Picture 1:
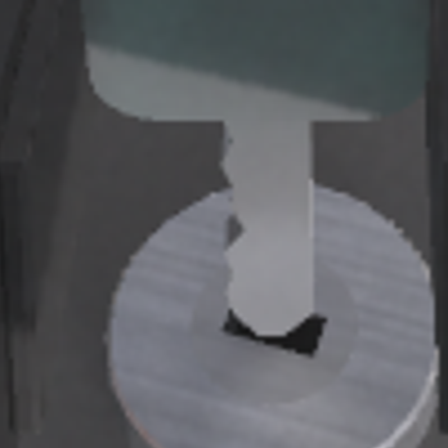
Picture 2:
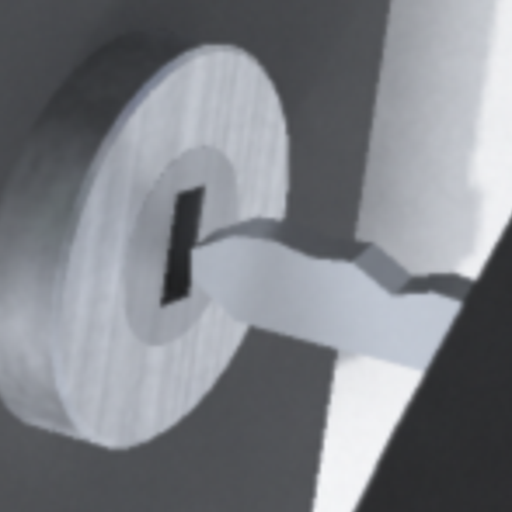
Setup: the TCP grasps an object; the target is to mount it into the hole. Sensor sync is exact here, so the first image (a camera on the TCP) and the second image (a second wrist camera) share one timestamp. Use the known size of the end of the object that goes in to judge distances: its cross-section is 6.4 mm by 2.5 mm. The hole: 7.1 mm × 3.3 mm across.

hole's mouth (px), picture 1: (274, 325)
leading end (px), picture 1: (271, 318)
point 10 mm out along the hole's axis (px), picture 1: (271, 250)
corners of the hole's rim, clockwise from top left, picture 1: (236, 292), (327, 317), (314, 358), (221, 332)
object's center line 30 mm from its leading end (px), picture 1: (260, 71)
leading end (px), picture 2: (203, 253)
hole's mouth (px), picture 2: (182, 245)
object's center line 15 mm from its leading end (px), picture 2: (424, 312)
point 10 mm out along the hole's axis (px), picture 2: (327, 283)
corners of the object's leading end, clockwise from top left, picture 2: (190, 249), (214, 230), (215, 257), (191, 277)
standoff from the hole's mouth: 1.8 mm
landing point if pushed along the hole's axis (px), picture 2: (177, 247)
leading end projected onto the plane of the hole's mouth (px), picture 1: (272, 331)

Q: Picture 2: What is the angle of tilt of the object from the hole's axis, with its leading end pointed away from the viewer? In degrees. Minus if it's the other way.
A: 0

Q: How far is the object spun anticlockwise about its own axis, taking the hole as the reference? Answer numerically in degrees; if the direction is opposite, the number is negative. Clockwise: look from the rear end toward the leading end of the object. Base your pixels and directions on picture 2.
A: 17

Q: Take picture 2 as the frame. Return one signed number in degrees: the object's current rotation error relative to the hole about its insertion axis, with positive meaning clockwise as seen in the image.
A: -17

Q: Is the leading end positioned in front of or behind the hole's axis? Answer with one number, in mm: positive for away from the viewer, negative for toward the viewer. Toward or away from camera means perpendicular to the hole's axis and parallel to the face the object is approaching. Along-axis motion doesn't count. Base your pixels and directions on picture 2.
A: -0.5
